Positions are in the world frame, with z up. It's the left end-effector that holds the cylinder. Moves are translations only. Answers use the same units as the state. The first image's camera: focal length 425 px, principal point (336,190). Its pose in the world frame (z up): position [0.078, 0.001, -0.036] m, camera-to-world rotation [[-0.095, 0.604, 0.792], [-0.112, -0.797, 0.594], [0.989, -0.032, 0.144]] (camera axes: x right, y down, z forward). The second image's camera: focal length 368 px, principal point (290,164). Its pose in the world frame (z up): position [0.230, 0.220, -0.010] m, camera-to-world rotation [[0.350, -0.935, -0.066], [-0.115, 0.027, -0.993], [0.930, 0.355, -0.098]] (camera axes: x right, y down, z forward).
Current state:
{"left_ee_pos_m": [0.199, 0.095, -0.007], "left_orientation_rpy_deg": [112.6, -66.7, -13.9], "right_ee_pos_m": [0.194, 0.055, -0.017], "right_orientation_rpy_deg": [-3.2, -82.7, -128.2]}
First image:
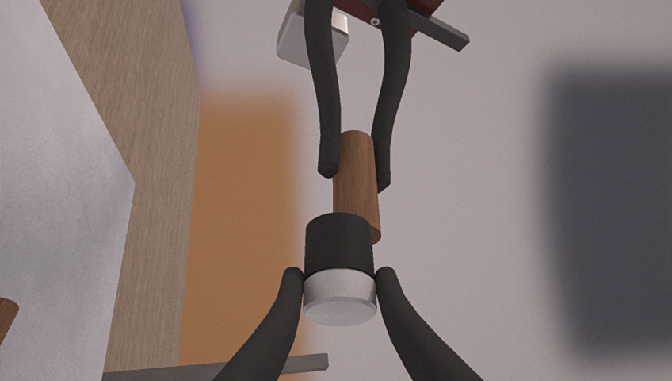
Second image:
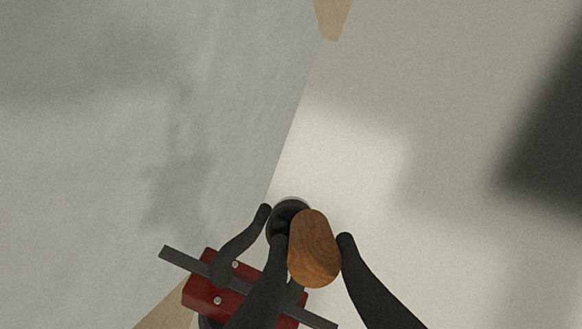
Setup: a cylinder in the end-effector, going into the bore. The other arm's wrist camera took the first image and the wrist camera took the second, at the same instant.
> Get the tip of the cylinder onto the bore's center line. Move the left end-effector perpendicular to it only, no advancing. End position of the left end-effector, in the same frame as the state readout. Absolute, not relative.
[0.195, 0.096, -0.014]
